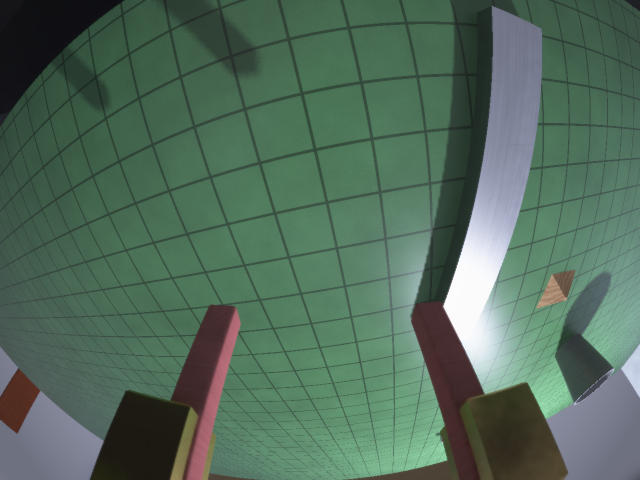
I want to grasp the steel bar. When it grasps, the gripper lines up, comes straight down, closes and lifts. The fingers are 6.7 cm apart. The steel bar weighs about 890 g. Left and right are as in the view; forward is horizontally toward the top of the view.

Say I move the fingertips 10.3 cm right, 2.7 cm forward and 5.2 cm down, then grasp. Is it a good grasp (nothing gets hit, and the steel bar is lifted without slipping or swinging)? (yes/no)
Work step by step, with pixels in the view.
Open fingertips: [452, 202] and [535, 207]
Their height above the table: 0.8 cm
Way in: clear.
The fingers overlap it by 0.7 cm from their tips.
Width at the pads: 3.5 cm
Once gripped, the pads press on it head-on.
Weight: about 890 g
Center of mass: [491, 204], 0.1 cm horizontally from the middle of where it's gripped
The pads can hold that.
Answer: yes

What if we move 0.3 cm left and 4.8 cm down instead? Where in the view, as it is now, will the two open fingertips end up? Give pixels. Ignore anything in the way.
[255, 249] and [381, 248]

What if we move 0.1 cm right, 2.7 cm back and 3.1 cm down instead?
[263, 309] and [387, 307]
